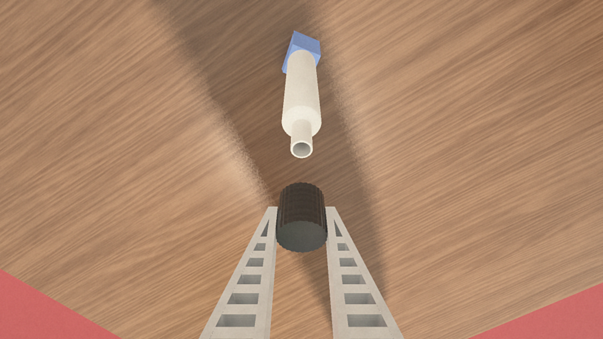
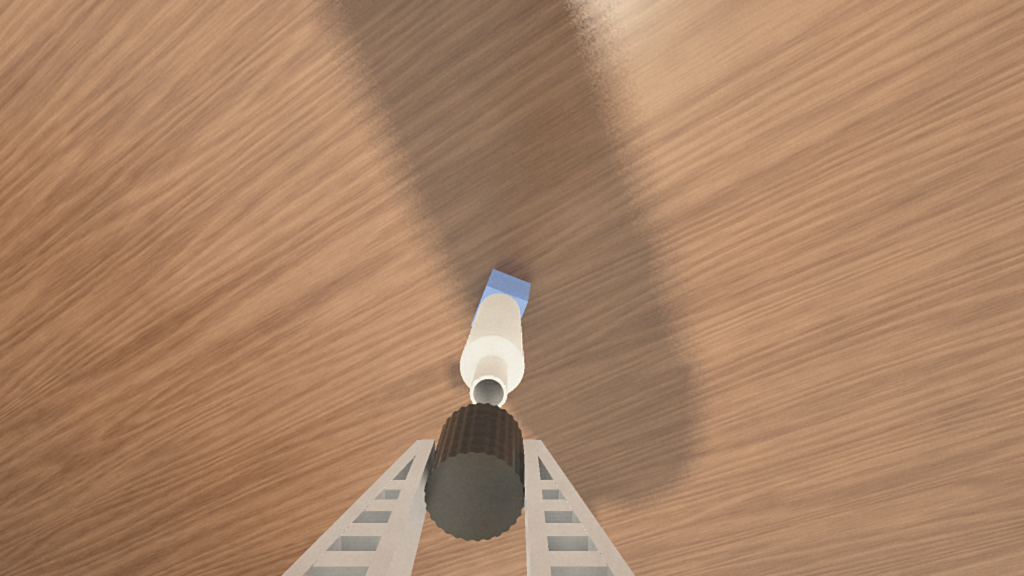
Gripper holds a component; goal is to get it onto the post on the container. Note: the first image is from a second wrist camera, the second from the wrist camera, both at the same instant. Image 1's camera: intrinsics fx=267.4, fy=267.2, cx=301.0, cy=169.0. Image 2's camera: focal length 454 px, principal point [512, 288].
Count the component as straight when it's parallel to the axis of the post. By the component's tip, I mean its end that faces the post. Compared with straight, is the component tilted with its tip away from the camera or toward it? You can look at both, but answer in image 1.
It's tilted with its tip away from the camera.
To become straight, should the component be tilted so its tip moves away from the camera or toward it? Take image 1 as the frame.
It should be tilted so its tip moves toward the camera.
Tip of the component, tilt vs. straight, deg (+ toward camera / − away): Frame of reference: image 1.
-3°
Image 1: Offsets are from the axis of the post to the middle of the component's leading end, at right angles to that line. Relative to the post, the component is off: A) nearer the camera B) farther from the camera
B
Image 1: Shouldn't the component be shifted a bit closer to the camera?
Yes
